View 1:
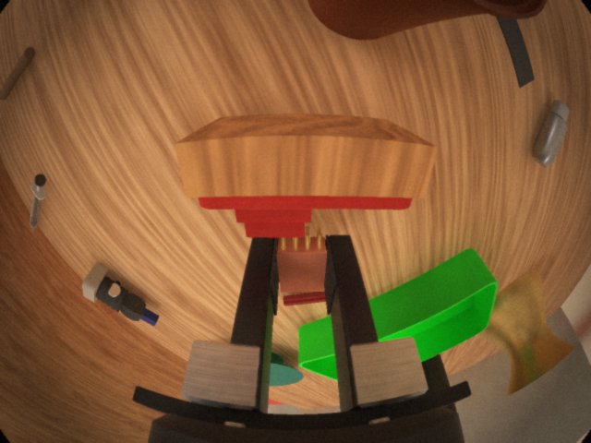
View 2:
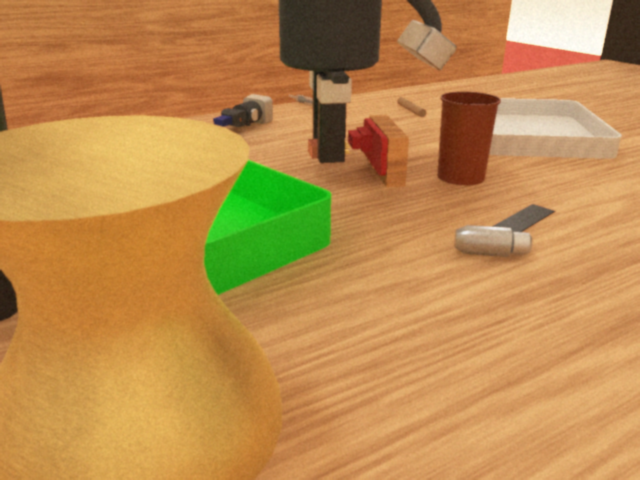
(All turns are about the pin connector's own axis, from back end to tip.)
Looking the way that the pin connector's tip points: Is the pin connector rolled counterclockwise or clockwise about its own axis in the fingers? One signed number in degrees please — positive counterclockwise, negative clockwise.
0
